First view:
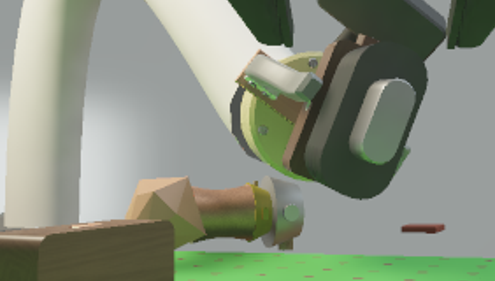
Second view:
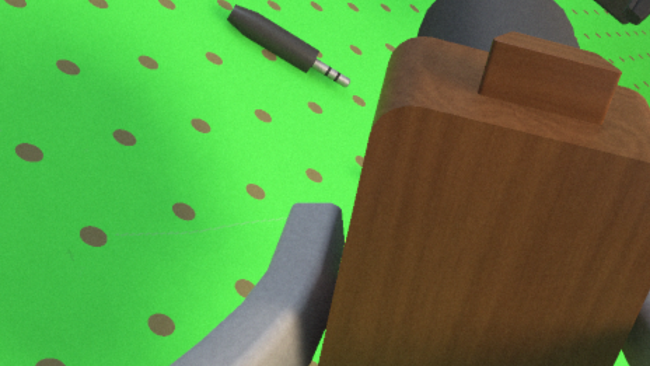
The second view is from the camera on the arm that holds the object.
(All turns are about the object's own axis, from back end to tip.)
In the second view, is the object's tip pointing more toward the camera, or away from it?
Away
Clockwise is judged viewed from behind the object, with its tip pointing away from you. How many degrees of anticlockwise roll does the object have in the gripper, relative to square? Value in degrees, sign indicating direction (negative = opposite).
-14.9
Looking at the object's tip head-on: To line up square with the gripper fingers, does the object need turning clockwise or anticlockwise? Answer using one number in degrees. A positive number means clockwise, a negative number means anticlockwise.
+14.9
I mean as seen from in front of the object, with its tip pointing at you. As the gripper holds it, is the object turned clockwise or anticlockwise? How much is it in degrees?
14.9° anticlockwise
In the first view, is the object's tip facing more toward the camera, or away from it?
Toward
